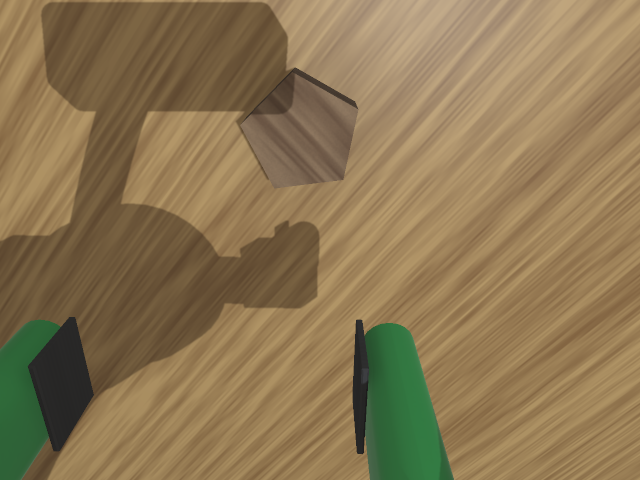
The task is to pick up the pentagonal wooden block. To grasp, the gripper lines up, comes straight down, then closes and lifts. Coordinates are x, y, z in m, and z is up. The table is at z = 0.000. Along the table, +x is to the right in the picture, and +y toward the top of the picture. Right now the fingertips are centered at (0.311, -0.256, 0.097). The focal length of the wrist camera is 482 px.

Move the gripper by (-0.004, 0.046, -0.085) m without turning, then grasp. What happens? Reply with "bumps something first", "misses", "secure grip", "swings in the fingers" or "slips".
bumps something first

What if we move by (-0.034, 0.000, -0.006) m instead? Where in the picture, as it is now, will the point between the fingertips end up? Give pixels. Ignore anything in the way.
(90, 343)

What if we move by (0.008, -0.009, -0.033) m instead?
(268, 314)

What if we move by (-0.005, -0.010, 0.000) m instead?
(204, 391)
